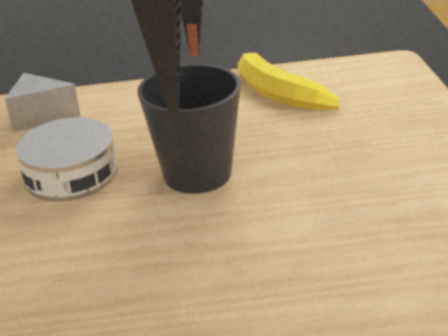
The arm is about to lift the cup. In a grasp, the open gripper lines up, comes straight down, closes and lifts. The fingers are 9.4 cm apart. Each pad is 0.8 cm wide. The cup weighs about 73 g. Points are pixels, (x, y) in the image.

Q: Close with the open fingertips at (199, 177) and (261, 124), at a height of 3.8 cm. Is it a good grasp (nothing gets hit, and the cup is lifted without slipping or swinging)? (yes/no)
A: no
